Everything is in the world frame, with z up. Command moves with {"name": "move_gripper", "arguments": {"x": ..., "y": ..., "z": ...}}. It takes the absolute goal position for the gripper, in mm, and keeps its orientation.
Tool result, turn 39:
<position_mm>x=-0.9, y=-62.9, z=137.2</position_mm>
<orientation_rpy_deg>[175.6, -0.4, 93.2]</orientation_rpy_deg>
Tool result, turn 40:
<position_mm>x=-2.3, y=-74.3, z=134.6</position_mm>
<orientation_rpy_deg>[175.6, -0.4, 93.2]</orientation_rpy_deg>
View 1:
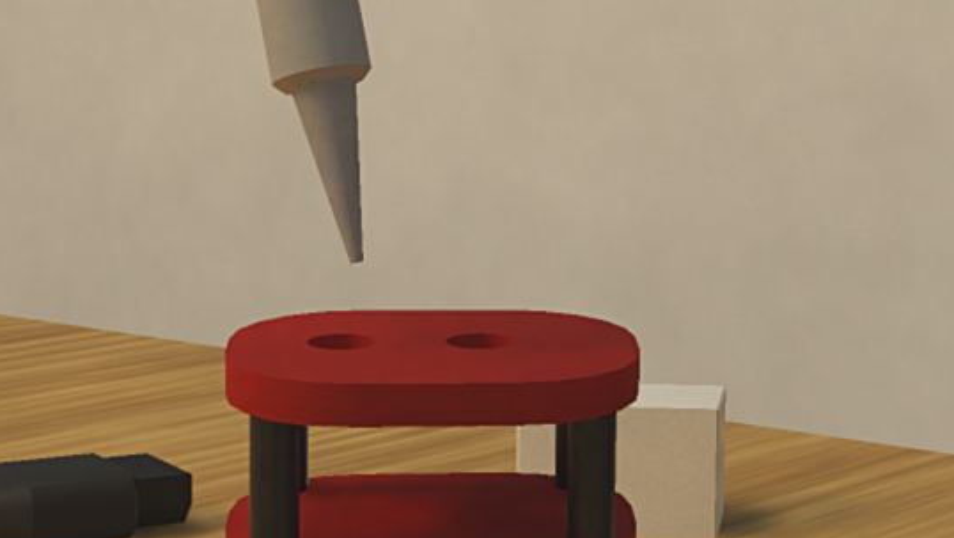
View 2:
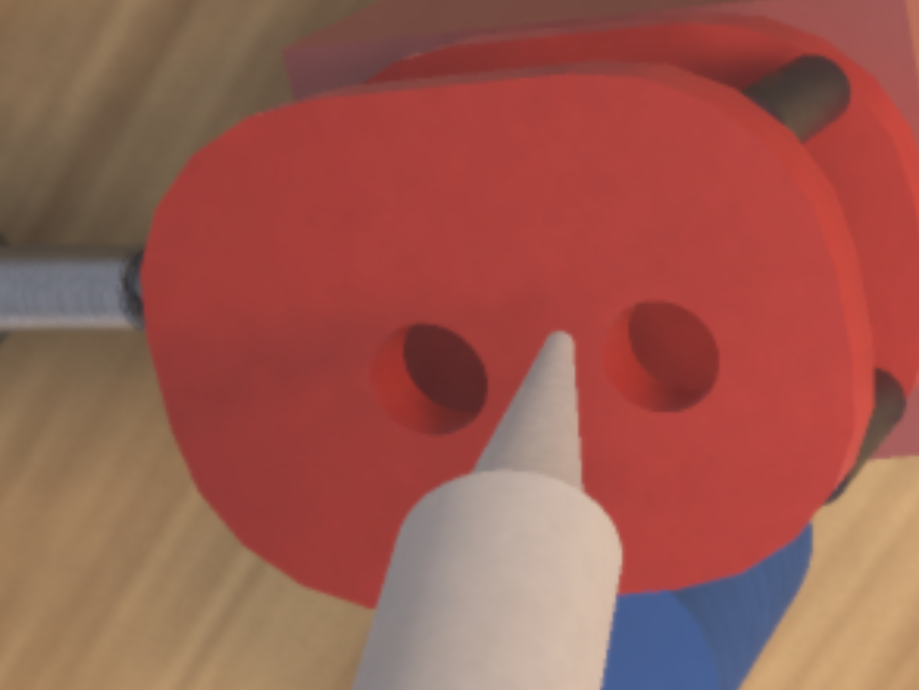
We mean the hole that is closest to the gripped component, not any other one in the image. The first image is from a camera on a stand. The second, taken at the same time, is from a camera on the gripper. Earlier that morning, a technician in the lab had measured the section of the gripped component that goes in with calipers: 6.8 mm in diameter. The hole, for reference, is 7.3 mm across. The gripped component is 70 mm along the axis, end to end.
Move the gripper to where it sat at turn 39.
{"name": "move_gripper", "arguments": {"x": -0.9, "y": -62.9, "z": 137.2}}
